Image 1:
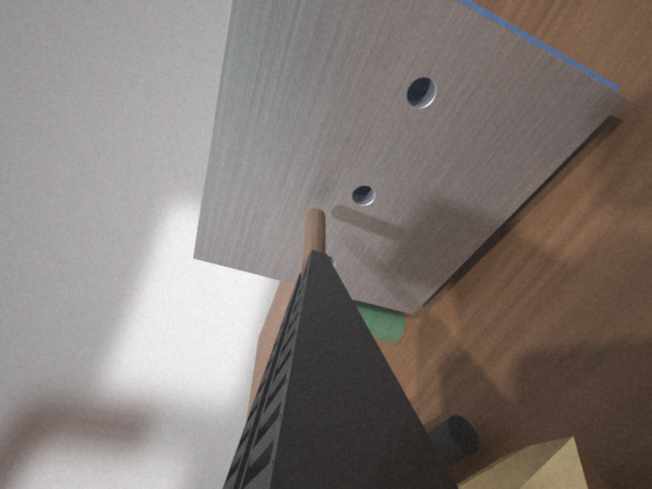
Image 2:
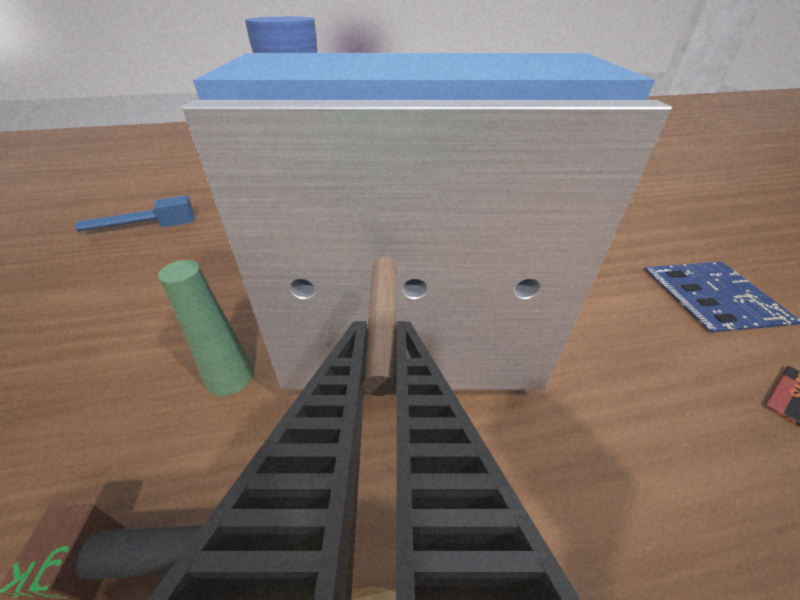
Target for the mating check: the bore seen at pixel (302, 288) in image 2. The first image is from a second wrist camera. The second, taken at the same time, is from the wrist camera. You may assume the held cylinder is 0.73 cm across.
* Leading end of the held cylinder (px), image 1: (315, 216)
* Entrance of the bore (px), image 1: (325, 263)
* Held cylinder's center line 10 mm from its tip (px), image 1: (314, 233)
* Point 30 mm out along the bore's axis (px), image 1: (326, 317)
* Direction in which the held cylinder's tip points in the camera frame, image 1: [0.00, -0.66, 0.75]
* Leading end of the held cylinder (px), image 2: (384, 266)
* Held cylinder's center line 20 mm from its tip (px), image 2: (382, 312)
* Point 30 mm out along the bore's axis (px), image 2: (282, 355)
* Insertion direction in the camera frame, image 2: [0.00, -0.66, 0.75]
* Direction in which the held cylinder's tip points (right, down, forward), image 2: [0.00, -0.66, 0.75]
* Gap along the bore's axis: 8.6 mm
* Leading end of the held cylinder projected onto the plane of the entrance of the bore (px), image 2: (385, 251)
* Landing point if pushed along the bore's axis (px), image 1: (316, 203)
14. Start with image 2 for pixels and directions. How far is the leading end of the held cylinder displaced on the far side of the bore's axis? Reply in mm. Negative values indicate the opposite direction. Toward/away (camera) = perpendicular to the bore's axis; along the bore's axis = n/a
-22.5
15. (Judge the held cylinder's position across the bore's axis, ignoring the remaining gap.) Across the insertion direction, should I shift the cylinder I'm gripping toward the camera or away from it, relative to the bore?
I should shift it away from the camera.
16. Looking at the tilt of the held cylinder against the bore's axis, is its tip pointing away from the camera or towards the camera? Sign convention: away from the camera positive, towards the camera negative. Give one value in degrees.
0
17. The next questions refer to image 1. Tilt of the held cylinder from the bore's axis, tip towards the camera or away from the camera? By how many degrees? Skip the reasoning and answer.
0 degrees
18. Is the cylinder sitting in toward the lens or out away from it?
in
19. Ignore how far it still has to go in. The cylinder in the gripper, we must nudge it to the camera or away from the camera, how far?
Away from the camera, 33.1 mm.
